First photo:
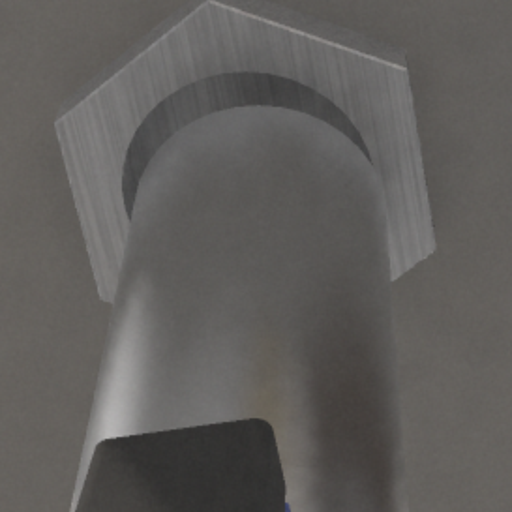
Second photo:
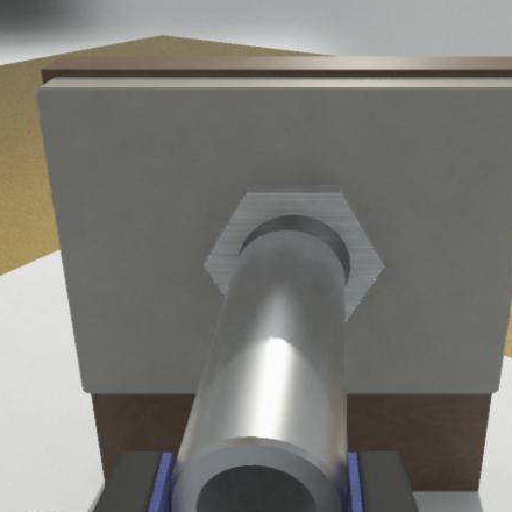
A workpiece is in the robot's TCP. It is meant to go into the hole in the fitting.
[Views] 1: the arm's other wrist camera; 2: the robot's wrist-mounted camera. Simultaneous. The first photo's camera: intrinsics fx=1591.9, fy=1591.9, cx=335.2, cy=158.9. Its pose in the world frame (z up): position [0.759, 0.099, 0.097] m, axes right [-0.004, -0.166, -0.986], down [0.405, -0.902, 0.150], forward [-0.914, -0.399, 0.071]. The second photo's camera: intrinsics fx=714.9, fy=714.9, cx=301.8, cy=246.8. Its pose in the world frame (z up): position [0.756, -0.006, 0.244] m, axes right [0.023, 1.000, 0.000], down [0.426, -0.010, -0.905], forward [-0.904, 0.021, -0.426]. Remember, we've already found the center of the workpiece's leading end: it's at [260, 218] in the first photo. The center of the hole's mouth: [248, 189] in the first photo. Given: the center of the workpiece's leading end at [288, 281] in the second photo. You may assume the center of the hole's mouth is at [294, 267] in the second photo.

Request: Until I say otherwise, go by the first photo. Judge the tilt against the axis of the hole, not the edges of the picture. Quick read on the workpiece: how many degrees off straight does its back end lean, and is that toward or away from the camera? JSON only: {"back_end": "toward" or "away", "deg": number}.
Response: {"back_end": "away", "deg": 3}
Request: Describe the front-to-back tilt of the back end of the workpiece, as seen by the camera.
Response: Leaning away from the camera
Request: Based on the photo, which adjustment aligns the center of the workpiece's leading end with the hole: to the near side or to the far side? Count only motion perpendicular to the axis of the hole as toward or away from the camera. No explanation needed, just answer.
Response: near side
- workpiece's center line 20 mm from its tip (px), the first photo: [256, 288]
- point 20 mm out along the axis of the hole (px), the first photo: [241, 249]
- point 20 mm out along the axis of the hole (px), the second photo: [293, 294]
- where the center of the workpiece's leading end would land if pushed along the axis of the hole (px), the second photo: [289, 272]
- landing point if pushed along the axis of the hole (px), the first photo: [262, 197]
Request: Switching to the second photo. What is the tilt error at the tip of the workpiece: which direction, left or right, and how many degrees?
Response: Right, 3°
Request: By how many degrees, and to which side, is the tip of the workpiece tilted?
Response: 3° to the right
